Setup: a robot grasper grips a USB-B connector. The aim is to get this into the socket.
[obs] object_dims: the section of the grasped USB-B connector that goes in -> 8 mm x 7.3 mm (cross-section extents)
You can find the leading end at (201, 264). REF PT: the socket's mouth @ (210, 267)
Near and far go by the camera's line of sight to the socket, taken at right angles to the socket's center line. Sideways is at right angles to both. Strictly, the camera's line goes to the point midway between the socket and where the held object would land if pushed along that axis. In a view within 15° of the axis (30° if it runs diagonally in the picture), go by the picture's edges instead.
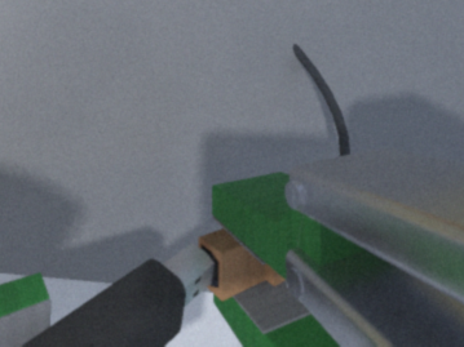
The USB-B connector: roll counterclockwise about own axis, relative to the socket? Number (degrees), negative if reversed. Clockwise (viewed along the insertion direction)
-16
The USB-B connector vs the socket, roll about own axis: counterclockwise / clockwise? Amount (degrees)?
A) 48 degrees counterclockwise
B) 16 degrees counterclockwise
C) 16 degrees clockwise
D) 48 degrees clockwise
C
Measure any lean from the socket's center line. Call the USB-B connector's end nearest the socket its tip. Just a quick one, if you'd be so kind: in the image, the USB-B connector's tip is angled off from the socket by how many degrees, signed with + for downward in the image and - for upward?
-13°
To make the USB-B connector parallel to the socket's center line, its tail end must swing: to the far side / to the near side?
Far side
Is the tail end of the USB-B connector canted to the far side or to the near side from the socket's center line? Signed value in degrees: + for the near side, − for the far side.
+11
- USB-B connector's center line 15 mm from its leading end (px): (154, 302)
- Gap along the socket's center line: 1 mm
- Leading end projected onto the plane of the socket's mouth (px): (206, 262)
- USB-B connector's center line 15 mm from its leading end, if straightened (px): (143, 288)
